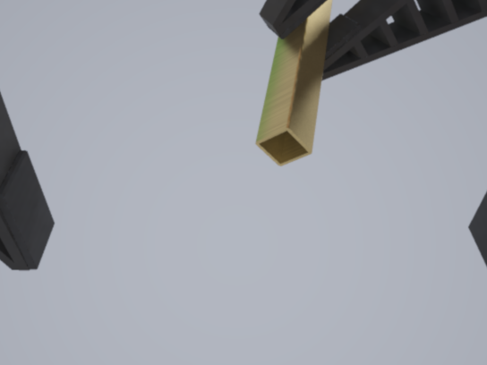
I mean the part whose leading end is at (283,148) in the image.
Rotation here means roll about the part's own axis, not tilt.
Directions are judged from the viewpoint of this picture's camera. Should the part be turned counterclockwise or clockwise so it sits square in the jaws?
clockwise
